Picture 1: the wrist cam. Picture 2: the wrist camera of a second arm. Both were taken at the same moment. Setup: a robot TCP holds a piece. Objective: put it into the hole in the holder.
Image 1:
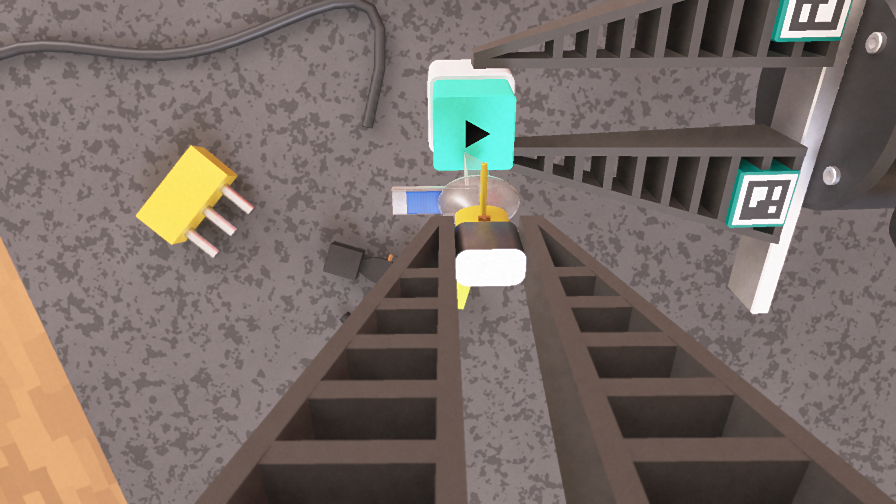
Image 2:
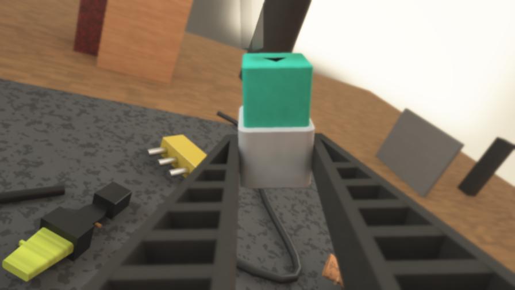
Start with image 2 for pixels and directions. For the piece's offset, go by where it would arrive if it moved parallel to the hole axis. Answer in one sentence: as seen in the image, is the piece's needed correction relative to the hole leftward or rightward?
Its needed correction is rightward.
